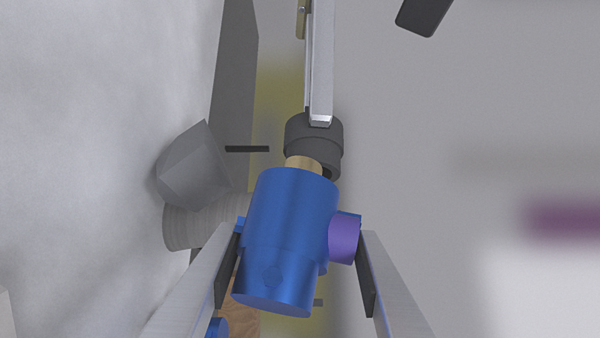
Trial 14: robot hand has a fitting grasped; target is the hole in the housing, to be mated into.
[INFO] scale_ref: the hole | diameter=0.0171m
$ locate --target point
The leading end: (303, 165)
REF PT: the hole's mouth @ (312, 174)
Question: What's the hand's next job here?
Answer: Swing the fitting's rear end 9.2° to the right, pivoting on its leading end. Move the fitting 4 mm to the right and 16 mm away from the viewer. Then push it straight in.
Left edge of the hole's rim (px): (293, 174)
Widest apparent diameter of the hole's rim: 39 px
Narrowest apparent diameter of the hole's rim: 18 px
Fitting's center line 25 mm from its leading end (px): (289, 226)
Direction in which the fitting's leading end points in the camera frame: [0.20, -0.86, 0.48]
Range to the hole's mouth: 14.8 cm
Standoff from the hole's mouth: 5 mm
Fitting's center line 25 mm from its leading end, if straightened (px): (300, 227)
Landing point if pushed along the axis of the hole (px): (304, 155)
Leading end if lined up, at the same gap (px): (312, 184)
